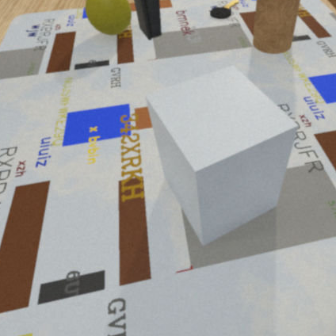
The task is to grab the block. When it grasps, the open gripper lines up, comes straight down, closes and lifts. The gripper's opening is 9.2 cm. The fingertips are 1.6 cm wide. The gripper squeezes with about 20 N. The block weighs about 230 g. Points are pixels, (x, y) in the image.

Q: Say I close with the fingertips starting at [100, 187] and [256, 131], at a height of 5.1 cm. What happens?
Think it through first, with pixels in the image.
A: Way in: a finger hits the block at [253, 90].
Answer: A finger hits the block on the way in.
